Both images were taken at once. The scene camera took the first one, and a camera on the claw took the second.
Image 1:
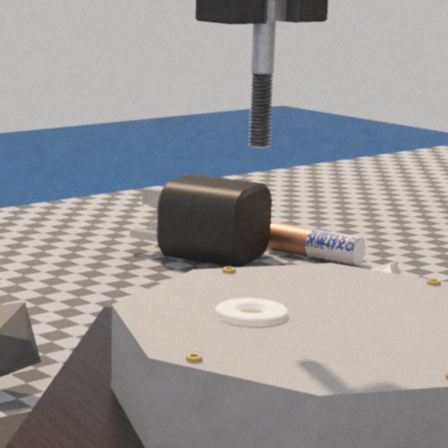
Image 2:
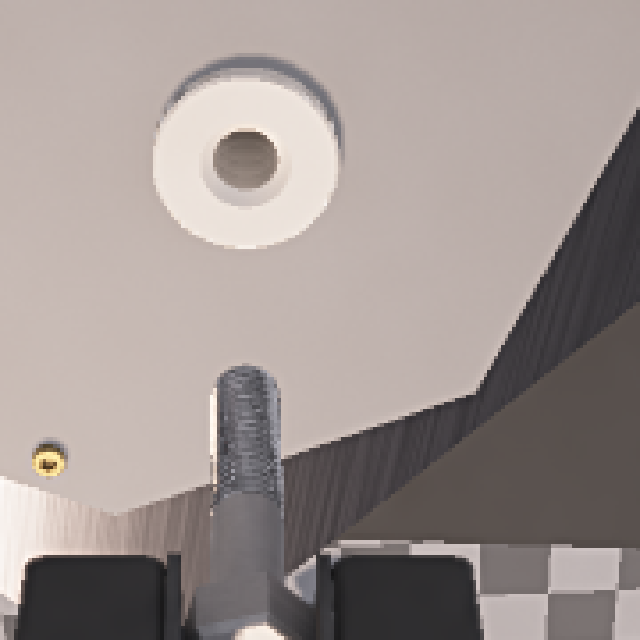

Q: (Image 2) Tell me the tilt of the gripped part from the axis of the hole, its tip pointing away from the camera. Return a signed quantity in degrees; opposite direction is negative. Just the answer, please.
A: 0
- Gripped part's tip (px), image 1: (259, 146)
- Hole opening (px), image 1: (251, 308)
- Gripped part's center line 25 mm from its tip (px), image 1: (263, 49)
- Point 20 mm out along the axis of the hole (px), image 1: (254, 236)
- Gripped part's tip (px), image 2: (245, 392)
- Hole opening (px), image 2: (245, 165)
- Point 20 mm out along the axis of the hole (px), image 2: (245, 258)
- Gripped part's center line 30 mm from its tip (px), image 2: (247, 606)
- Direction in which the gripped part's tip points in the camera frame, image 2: [-0.01, -0.65, 0.76]
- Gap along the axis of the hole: 44.6 mm
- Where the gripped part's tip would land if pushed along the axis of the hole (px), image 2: (245, 162)
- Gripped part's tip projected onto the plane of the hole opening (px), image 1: (252, 308)
